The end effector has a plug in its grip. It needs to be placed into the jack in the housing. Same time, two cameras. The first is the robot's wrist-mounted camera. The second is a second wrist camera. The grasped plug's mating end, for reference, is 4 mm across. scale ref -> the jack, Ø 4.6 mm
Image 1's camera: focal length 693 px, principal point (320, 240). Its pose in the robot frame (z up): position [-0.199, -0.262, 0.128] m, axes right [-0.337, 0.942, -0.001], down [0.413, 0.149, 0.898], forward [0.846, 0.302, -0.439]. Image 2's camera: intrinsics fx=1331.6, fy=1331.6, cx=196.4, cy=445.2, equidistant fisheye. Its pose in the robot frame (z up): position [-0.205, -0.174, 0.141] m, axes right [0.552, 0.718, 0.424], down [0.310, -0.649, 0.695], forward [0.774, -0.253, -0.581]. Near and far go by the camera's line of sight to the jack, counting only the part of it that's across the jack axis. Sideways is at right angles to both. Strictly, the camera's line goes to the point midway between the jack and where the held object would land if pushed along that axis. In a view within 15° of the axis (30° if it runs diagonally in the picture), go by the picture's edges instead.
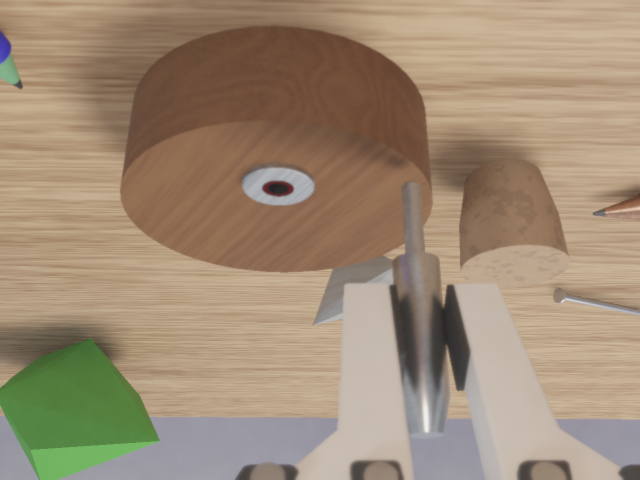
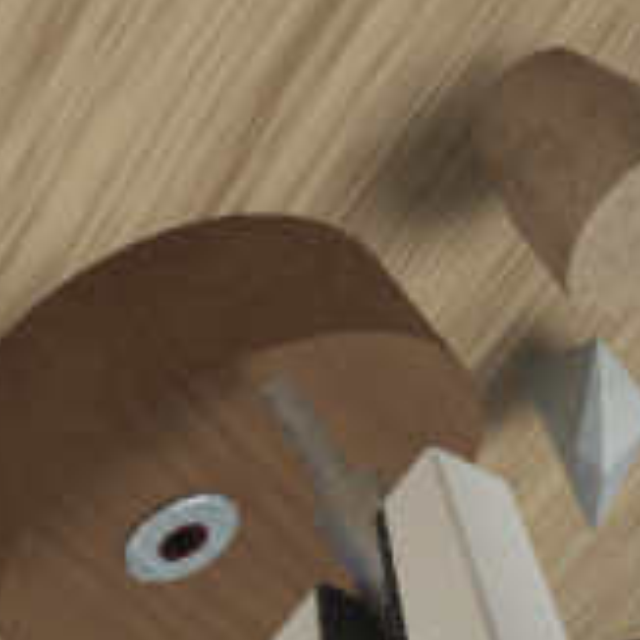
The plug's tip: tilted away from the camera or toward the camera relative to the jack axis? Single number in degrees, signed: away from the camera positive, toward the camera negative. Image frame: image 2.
0
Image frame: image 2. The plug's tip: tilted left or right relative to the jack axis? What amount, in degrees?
0°
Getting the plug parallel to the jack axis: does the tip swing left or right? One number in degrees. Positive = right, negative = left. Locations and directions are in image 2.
0
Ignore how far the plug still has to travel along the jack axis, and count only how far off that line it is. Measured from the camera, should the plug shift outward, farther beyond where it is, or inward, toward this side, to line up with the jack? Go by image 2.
Outward
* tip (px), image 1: (410, 184)
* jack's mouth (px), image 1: (278, 188)
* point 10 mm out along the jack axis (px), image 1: (276, 228)
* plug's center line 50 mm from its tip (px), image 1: (426, 423)
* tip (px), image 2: (273, 385)
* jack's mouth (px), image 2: (183, 542)
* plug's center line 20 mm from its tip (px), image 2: (360, 513)
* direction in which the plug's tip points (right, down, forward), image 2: [-0.42, -0.70, 0.58]
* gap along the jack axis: 0.25 cm
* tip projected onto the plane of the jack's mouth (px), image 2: (263, 371)
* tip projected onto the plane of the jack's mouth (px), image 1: (410, 174)
